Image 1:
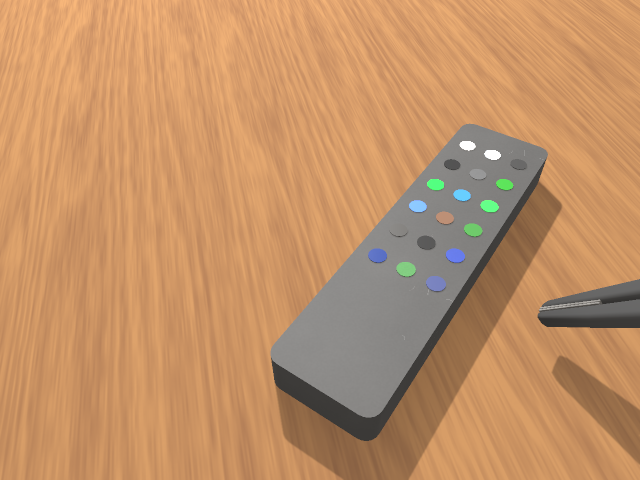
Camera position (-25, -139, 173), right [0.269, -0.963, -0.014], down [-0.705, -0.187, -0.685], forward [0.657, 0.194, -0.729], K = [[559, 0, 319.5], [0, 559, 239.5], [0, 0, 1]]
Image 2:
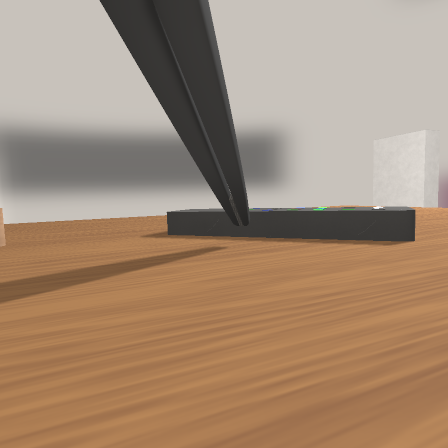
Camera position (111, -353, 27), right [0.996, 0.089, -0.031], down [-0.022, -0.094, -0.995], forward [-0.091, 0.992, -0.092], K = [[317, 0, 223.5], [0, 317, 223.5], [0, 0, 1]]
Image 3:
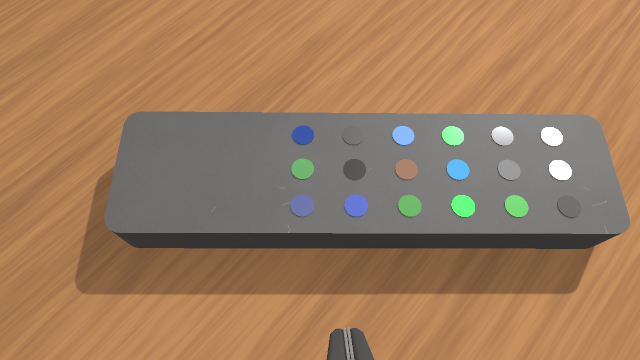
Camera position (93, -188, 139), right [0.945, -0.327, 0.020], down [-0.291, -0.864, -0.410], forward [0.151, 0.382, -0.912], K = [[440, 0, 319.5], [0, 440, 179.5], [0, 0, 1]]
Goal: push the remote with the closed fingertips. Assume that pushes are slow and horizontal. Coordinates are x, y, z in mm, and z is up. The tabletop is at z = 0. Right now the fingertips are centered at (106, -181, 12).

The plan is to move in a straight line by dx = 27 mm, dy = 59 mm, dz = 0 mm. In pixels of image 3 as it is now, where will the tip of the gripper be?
(359, 131)

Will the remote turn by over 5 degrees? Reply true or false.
true

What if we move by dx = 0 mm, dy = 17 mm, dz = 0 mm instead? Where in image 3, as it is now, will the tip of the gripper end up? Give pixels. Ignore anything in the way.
(325, 274)
